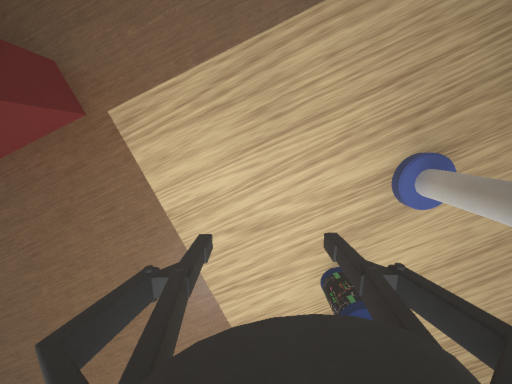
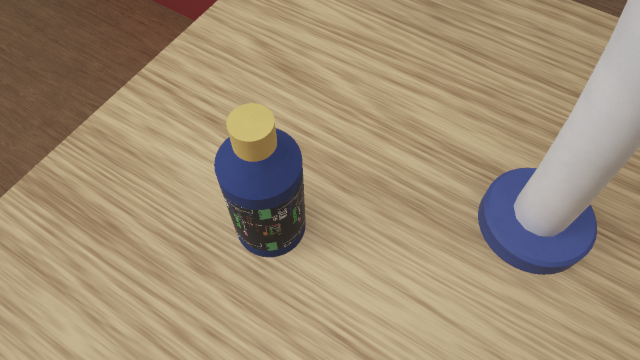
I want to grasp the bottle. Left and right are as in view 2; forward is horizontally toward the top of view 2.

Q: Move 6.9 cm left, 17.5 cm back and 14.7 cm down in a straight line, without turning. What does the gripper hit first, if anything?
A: The bottle
